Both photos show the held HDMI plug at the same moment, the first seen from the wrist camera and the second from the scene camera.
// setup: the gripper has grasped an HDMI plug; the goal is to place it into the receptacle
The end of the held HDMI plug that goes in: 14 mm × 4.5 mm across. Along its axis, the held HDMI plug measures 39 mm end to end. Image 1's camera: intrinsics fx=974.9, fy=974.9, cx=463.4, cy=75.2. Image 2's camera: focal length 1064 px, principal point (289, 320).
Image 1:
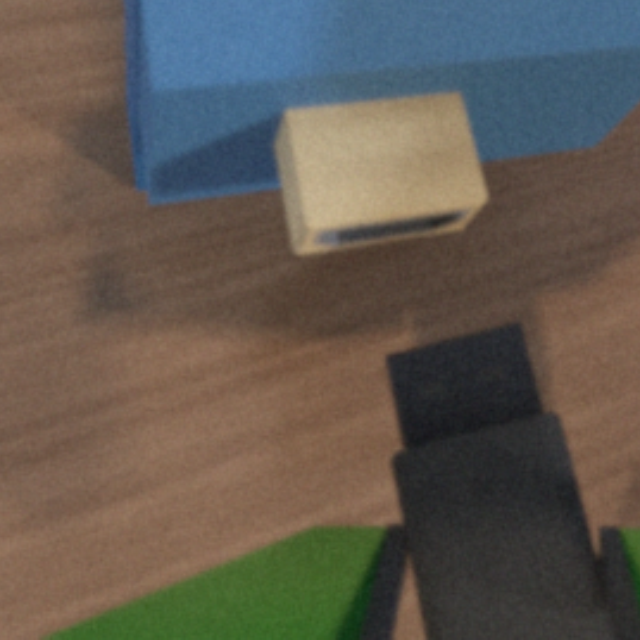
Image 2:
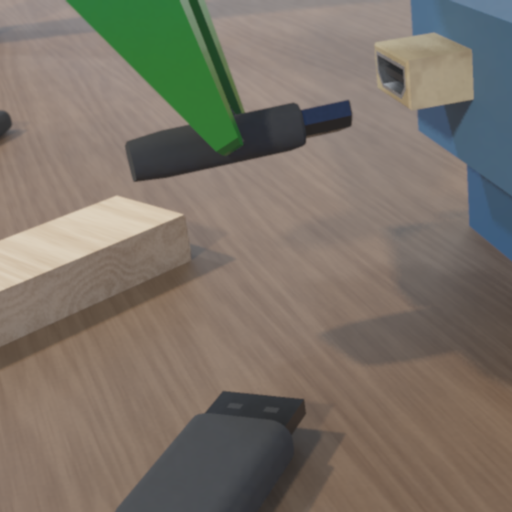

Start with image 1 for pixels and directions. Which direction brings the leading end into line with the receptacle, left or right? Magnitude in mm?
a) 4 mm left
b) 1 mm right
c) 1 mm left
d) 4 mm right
a
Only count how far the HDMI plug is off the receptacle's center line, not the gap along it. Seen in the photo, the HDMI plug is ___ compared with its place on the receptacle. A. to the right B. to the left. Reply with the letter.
A
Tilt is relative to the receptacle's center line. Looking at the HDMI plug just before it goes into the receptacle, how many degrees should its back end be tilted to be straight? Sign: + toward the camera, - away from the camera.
+2°
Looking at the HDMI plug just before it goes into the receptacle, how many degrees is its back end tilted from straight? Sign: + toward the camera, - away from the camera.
-2°
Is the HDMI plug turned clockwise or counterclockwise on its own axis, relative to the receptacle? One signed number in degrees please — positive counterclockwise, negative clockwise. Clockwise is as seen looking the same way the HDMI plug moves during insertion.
19
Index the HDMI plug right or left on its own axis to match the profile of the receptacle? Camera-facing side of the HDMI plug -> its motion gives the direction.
Right
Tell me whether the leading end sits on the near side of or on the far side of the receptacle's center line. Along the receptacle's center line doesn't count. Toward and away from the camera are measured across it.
Far side
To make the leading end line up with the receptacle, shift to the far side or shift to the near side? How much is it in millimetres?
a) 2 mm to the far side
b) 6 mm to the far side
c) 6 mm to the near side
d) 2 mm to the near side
c
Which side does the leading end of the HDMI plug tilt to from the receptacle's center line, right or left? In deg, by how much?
0°
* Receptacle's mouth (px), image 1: (391, 229)
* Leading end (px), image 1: (453, 340)
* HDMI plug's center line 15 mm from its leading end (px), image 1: (489, 496)
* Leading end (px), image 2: (343, 116)
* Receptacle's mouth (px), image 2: (391, 75)
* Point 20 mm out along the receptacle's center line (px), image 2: (286, 94)
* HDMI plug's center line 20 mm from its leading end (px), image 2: (235, 139)
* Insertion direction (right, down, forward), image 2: [0.96, -0.20, 0.17]
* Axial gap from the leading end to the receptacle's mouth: 11 mm
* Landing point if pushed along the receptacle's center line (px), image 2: (402, 105)
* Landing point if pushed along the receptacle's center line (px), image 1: (428, 235)
